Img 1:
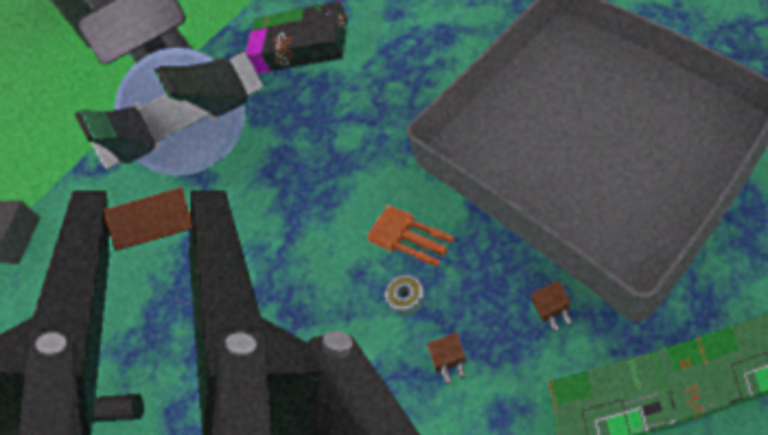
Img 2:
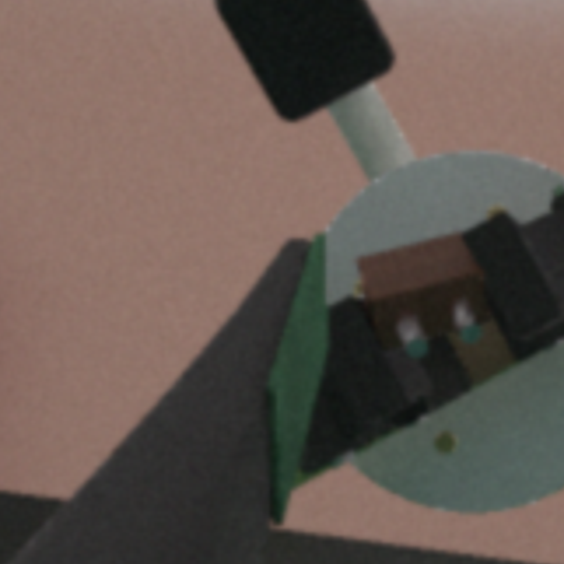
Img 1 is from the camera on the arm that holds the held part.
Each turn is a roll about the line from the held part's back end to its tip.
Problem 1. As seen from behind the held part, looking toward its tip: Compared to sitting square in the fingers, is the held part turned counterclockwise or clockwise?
counterclockwise
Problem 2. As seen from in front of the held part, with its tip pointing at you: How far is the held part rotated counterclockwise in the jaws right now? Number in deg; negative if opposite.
-16.2
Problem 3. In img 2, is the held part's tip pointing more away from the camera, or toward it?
toward
